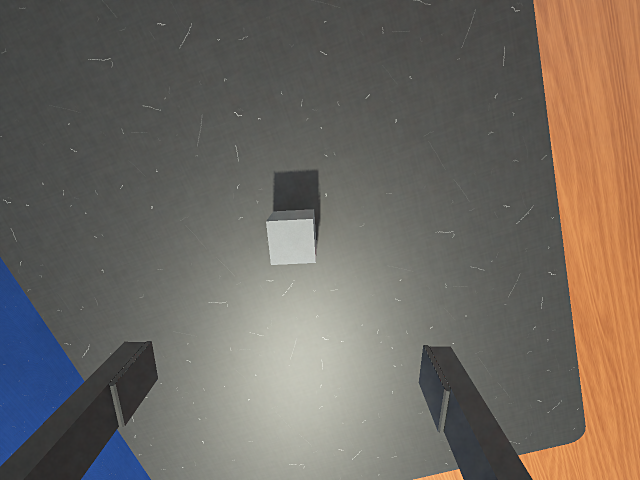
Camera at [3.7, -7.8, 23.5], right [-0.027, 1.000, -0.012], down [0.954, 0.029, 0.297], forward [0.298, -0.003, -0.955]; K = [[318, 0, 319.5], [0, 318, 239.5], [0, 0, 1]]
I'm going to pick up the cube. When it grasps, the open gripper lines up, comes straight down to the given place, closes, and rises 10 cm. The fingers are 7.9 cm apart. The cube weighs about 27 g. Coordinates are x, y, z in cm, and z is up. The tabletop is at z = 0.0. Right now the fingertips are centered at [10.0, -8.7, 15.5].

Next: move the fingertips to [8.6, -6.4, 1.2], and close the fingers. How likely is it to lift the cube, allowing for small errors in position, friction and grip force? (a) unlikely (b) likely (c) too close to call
a

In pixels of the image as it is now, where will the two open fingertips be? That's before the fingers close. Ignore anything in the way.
[286, 212] and [397, 213]

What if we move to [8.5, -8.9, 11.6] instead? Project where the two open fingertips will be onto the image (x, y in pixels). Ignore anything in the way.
[195, 263] and [392, 266]

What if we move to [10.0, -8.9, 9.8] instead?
[211, 280] and [380, 282]

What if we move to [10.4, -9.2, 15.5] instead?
[141, 369] and [403, 373]

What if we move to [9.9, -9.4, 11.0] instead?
[190, 288] and [373, 291]
